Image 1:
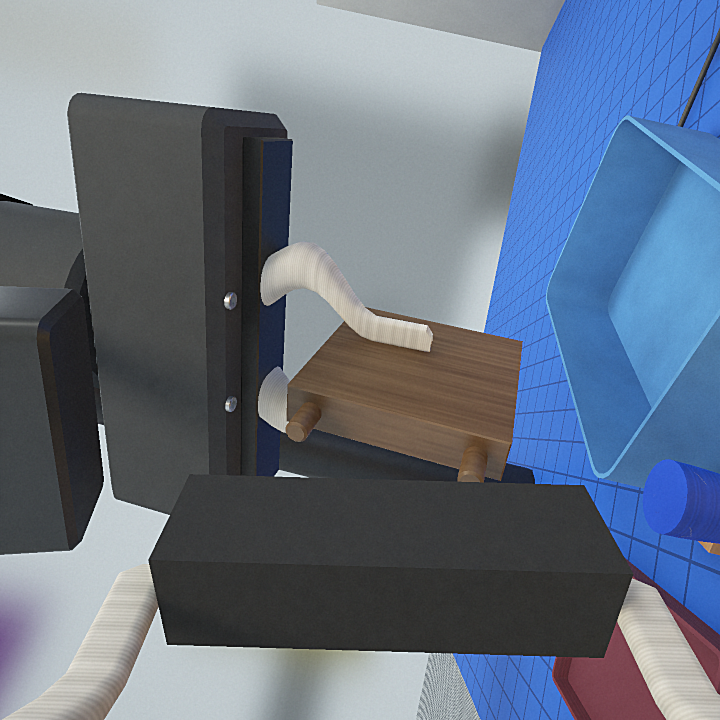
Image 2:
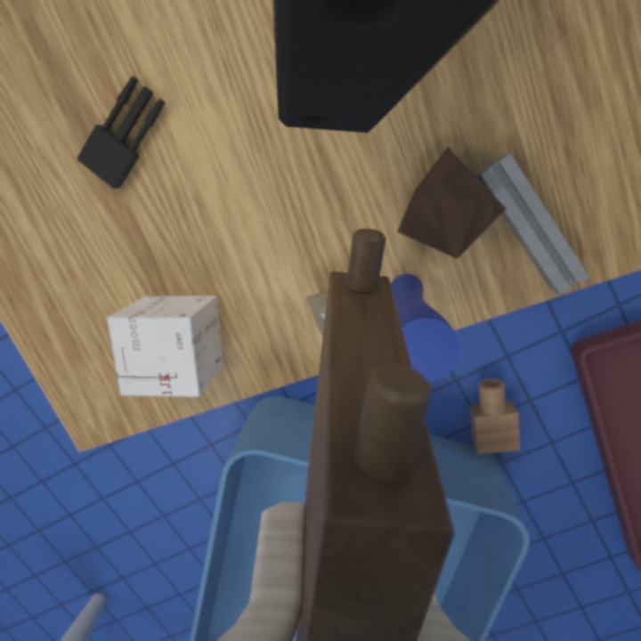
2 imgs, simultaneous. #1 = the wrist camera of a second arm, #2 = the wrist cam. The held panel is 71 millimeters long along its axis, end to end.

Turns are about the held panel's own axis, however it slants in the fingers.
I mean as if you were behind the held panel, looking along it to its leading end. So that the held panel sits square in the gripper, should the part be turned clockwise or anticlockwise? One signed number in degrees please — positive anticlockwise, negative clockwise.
-1

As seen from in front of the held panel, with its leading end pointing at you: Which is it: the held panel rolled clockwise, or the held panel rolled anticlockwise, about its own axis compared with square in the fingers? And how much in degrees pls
1° clockwise
